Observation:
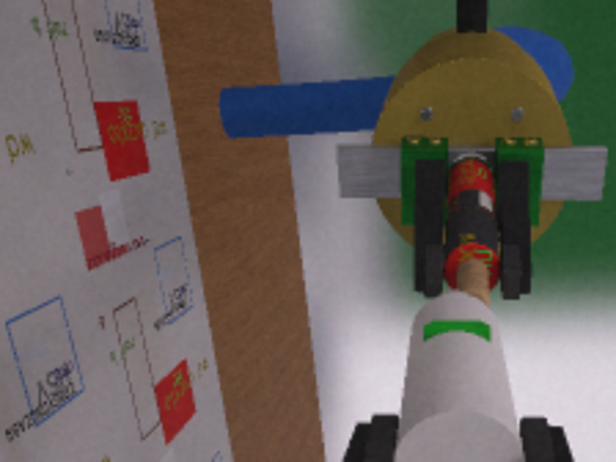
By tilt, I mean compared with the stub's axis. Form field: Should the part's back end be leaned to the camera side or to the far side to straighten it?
The back end should be leaned 6° to the far side.

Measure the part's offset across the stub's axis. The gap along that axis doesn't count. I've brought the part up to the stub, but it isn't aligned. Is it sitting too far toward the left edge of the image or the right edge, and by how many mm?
The left edge, 4.9 mm

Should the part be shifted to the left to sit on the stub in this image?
No

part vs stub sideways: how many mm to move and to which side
4.9 mm, right
